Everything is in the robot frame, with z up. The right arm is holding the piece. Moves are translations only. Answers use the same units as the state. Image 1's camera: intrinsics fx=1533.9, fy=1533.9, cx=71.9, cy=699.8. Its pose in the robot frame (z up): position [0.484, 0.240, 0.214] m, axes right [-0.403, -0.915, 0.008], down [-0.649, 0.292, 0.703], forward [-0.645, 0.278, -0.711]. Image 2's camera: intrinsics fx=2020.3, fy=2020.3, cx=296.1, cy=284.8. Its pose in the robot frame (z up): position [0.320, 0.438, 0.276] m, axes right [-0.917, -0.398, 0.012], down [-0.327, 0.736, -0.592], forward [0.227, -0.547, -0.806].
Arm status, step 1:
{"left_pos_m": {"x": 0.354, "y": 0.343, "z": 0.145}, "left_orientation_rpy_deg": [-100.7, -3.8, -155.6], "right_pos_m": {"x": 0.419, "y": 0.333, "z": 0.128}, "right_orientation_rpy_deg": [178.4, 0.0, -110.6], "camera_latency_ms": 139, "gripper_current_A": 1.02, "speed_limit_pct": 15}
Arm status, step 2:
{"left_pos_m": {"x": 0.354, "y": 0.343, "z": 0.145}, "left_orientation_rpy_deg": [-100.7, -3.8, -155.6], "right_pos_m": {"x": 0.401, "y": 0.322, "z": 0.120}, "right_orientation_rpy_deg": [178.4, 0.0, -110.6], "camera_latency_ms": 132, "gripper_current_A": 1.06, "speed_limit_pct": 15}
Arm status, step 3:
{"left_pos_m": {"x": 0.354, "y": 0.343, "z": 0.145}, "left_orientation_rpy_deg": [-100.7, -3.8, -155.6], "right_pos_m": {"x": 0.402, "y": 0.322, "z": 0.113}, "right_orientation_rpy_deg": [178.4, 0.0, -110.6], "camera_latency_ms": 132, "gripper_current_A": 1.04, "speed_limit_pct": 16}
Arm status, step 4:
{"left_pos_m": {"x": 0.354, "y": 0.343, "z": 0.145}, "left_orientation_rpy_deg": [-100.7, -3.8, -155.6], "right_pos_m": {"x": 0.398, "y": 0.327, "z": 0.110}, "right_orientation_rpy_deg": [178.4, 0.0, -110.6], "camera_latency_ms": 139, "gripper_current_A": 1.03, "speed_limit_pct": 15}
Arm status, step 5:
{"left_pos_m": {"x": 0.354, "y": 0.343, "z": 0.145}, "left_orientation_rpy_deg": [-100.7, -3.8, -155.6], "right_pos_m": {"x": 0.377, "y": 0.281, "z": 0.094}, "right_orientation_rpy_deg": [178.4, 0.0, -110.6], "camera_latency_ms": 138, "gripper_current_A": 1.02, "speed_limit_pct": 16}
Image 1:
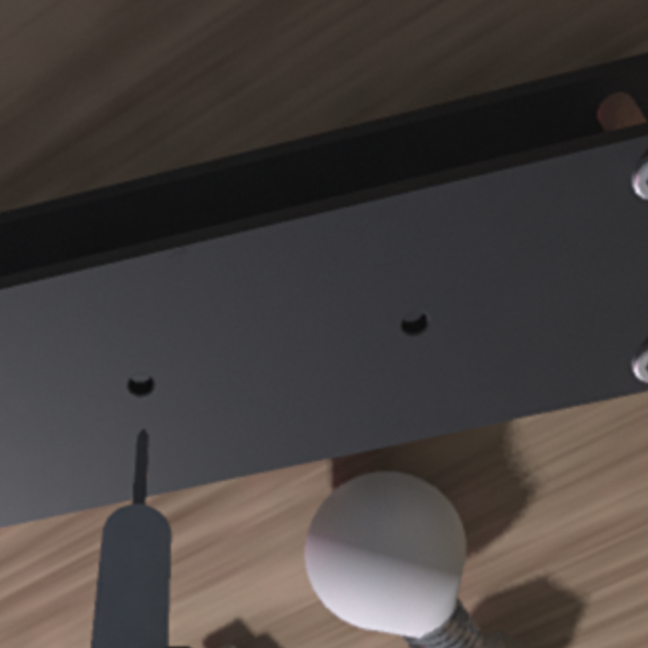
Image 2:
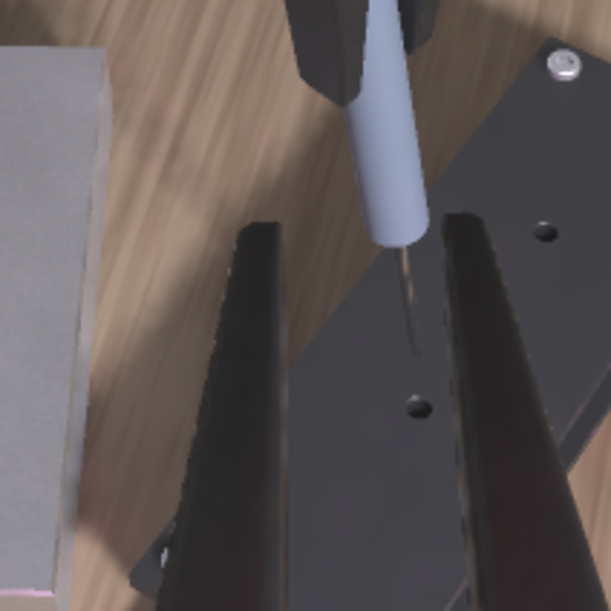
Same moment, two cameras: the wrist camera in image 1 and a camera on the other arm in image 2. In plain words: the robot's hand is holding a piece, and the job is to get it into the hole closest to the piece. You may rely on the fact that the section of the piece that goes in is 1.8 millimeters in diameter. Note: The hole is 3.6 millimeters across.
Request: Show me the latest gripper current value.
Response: 1.02 A
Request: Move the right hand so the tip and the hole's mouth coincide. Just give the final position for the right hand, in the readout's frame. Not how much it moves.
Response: {"x": 0.376, "y": 0.281, "z": 0.082}
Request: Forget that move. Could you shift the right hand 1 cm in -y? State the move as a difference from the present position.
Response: {"x": 0.000, "y": -0.010, "z": 0.000}
